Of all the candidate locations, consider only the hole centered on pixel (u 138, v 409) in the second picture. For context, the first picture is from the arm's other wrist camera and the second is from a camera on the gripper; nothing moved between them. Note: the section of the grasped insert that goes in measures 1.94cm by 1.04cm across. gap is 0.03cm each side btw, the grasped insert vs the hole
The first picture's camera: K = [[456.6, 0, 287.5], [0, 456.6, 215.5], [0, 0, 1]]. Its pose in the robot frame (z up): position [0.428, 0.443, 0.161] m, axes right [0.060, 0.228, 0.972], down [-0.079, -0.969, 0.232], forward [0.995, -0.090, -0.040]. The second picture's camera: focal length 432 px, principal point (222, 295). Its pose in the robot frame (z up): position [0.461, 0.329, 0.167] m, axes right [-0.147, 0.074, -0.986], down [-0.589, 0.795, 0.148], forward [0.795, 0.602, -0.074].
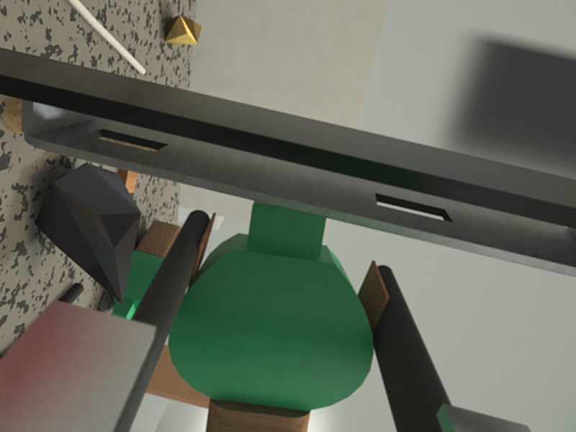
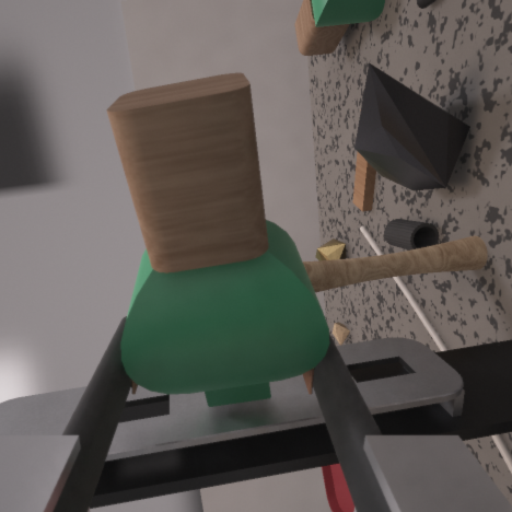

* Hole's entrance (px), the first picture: (409, 215)
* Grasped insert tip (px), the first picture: (289, 204)
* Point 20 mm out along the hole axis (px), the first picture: (389, 279)
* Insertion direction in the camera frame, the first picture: [0.20, -0.92, -0.34]
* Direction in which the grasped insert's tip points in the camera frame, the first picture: [0.15, -0.97, -0.17]
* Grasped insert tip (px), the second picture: (238, 391)
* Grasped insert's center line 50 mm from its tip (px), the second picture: (211, 250)
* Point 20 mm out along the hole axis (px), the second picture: (126, 354)
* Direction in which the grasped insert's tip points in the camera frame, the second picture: [0.16, 0.83, 0.54]
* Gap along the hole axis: 4 mm
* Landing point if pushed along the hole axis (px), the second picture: (239, 400)
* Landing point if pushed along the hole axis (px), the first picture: (292, 192)
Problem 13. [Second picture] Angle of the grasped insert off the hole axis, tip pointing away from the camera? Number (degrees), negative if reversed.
10
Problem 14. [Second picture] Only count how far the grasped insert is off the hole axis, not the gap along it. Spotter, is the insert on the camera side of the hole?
Yes
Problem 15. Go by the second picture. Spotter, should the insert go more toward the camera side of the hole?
No
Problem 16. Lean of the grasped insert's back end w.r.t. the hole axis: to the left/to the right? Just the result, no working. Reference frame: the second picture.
Left
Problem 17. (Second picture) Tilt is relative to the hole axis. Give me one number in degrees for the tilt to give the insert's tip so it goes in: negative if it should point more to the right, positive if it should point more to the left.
+5°
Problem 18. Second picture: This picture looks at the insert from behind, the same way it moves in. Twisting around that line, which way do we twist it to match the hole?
Counterclockwise.
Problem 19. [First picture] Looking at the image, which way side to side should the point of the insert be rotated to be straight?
Right
